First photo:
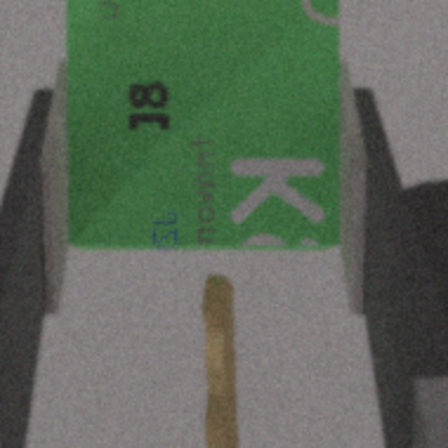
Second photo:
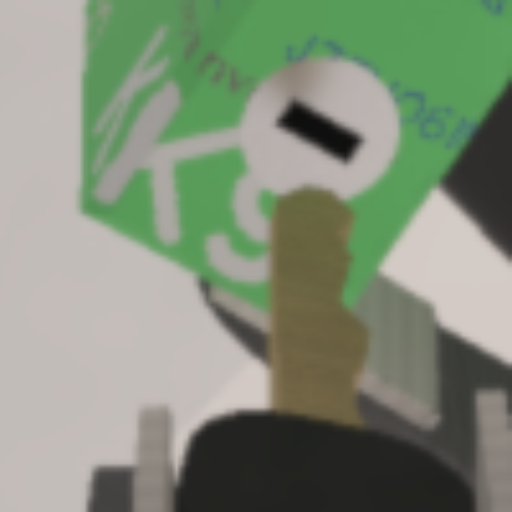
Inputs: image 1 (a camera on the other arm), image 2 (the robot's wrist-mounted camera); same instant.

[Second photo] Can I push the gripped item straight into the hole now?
No. Swing the gripped item's tail end 3.3° right, pivoting on its leading end. Roll it 18.6° clockwise, as seen from its tail end. Shift the gripped item 1.2 mm right. Then guide it straight in.
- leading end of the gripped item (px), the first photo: (216, 279)
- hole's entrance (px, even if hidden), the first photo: (207, 207)
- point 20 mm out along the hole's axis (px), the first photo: (208, 348)
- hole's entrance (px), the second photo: (320, 131)
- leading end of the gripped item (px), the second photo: (316, 202)
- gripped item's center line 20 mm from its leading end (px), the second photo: (321, 342)
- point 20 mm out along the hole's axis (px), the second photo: (341, 257)
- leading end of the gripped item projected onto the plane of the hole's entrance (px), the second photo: (306, 138)
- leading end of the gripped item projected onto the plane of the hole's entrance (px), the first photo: (215, 205)
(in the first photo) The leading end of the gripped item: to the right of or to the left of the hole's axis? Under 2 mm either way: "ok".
ok
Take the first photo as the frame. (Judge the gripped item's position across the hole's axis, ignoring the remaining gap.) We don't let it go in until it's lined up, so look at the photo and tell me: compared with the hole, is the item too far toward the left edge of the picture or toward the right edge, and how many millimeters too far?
Toward the right edge, 1.1 mm
